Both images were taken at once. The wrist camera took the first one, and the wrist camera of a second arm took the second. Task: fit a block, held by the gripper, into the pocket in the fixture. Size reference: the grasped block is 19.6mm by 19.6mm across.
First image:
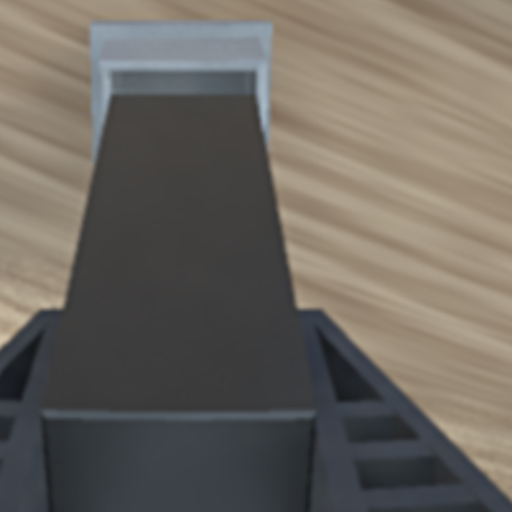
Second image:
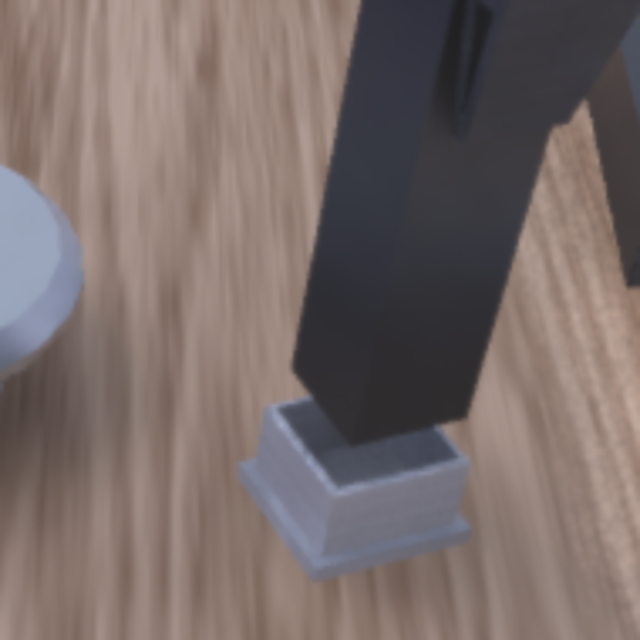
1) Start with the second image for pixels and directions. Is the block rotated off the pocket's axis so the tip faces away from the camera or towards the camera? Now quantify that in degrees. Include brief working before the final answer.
Tip at [376, 395]
50 mm back along its center line: [448, 95]
If it were straight, that would be at [443, 90]
The difference has a component of 4.4 px towards the camera
At about 3.74 px/mm, that's 4.4 / 3.74 = 1.2 mm
Its tail end leans asin(1.2 / 50) = 1° that way, so its tip points away from the camera
=> Away, 1°
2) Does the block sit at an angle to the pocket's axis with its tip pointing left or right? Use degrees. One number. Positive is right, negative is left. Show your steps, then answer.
Tip at [376, 395]
50 mm back along its center line: [448, 95]
If it were straight, that would be at [443, 90]
The difference has a component of 6.7 px right
At about 7.8 px/mm, that's 6.7 / 7.8 = 0.9 mm
Its tail end leans asin(0.9 / 50) = 1° that way, so its tip points left
=> -1
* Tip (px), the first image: [183, 161]
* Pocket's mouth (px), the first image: [183, 140]
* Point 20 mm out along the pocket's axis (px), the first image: [187, 195]
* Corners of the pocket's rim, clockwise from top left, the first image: [108, 70], [257, 69], [254, 206], [111, 207]
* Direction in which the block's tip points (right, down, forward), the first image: [0.00, -0.21, 0.98]
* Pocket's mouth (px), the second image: [366, 432]
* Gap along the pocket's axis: 7.1 mm
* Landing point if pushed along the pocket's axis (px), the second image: [368, 432]
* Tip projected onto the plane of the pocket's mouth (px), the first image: [182, 142]
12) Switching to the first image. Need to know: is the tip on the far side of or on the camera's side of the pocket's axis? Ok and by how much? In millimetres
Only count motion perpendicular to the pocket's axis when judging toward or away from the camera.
Far side, 0.4 mm
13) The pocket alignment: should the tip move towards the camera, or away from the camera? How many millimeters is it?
Towards, 0.4 mm
